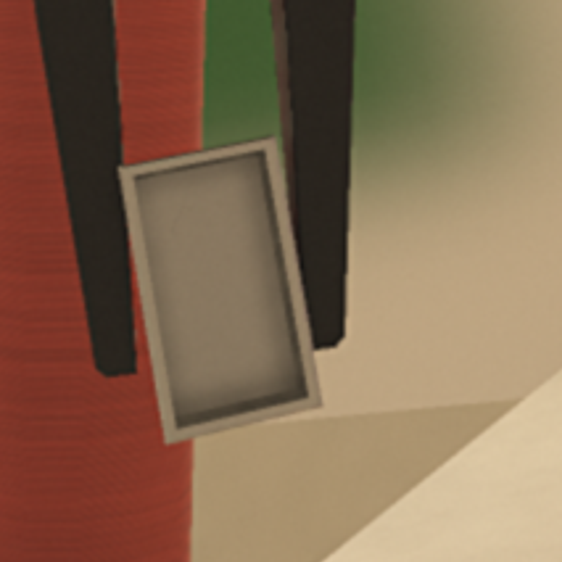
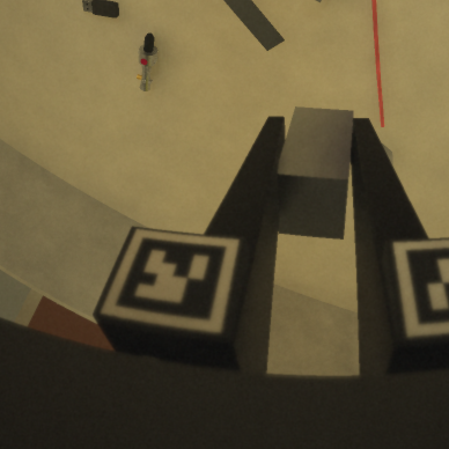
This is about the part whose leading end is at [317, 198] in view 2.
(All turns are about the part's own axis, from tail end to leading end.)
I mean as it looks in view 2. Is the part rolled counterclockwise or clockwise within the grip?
Clockwise
